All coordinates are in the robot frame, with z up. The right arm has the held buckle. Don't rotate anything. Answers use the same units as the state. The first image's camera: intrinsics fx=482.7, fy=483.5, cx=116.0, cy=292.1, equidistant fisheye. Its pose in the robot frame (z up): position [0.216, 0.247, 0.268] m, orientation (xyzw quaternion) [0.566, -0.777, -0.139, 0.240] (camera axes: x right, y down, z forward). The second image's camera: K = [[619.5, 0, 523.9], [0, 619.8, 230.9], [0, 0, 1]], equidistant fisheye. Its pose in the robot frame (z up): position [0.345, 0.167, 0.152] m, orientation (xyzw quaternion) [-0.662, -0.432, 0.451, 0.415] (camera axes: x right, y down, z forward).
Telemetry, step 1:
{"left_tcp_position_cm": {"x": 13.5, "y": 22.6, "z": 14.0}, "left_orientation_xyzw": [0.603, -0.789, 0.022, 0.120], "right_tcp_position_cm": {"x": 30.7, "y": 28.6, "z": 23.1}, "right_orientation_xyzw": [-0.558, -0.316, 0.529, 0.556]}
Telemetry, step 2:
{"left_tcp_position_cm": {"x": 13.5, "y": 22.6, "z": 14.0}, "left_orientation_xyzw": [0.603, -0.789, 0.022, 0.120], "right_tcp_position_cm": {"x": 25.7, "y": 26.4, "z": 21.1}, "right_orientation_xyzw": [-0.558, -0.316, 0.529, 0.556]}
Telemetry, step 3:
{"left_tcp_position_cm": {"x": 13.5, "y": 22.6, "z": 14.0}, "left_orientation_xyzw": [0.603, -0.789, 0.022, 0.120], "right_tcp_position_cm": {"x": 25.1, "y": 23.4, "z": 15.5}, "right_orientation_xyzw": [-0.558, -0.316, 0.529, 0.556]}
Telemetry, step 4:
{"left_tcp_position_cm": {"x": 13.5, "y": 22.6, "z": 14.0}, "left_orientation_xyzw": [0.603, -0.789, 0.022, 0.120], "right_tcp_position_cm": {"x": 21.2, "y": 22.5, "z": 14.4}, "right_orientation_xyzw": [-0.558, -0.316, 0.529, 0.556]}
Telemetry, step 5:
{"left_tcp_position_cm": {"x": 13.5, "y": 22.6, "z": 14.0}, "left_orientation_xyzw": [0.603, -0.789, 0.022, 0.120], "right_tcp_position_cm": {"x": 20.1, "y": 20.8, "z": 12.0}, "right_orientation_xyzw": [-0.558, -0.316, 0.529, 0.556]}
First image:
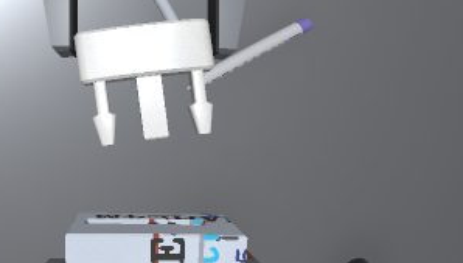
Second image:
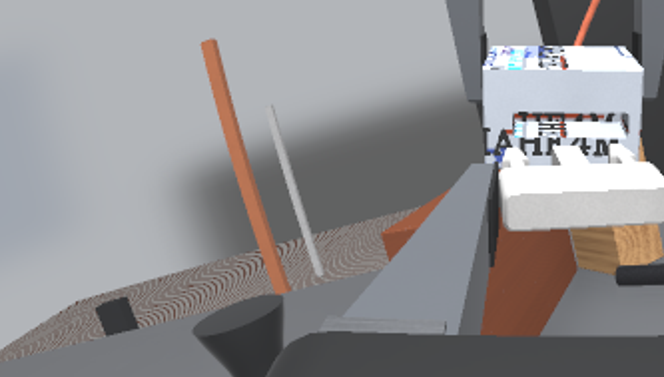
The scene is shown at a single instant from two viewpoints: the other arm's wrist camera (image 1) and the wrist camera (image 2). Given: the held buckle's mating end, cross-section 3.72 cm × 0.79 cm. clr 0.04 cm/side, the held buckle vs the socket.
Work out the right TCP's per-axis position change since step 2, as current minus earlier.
{"x": -5.6, "y": -5.6, "z": -9.1}

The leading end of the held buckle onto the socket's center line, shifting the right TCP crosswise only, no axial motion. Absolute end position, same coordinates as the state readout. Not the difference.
{"x": 20.2, "y": 21.1, "z": 12.2}
